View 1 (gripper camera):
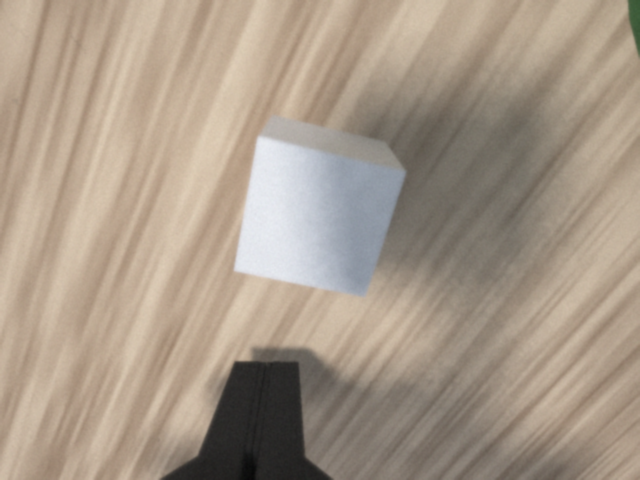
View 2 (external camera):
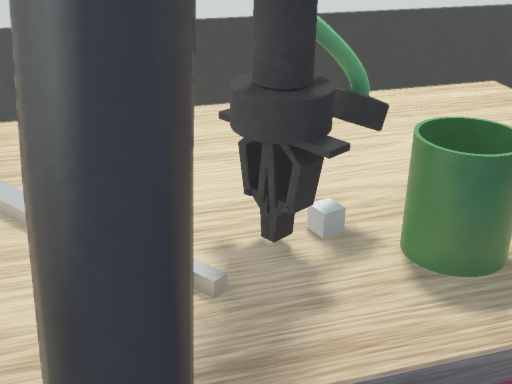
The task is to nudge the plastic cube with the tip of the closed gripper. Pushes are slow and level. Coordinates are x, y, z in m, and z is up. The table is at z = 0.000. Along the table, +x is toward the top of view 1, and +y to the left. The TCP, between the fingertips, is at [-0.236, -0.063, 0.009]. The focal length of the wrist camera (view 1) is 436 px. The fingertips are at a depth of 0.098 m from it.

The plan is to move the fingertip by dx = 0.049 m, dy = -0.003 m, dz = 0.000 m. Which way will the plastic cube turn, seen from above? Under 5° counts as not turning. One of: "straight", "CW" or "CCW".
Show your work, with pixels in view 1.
The push goes from [268, 400] to [273, 189].
In view 1, it goes mostly up.
The center of mass is at [316, 200].
The push's line passes left of the center of mass.
Pushing up, left of the center of mass, turns it clockwise.
Answer: CW
